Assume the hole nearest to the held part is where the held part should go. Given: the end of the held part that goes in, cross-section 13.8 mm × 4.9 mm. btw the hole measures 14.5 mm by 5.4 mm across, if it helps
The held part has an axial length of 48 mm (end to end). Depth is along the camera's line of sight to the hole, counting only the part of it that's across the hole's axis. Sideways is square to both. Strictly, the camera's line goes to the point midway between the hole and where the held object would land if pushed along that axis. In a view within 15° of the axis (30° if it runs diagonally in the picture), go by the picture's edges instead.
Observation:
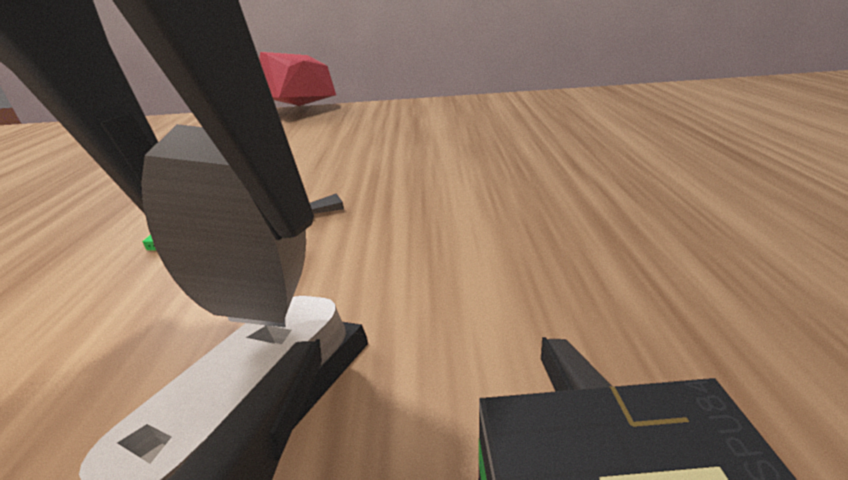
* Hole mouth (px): (270, 334)
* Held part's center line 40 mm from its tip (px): (220, 184)
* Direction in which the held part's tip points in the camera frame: [-0.09, 0.72, 0.69]
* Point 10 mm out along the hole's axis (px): (253, 301)
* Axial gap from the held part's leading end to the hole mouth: 5.5 mm
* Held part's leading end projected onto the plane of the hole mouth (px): (270, 334)
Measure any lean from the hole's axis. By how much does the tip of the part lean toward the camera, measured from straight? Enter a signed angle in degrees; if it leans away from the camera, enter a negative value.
-27.9°
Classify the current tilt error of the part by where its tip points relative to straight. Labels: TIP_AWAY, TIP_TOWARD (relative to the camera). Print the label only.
TIP_AWAY
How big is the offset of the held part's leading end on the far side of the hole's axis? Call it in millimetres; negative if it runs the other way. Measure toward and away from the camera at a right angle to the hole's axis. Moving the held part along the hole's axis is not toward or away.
0.0
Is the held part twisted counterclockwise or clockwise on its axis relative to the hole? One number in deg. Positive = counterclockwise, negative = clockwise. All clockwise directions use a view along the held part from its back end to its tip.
24.4
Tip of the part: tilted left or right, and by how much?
Left by 6.1°
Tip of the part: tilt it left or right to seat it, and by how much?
Right by 6.1°
